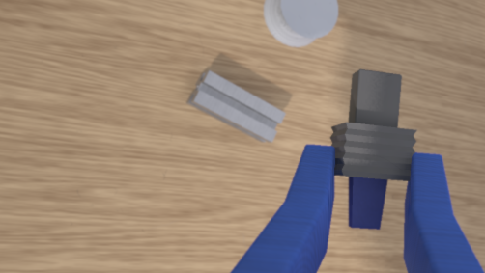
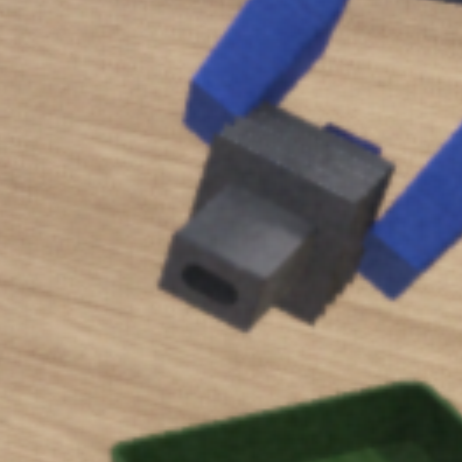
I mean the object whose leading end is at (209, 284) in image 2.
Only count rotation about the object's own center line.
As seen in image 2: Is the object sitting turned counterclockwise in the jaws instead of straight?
yes

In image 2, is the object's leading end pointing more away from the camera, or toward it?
toward
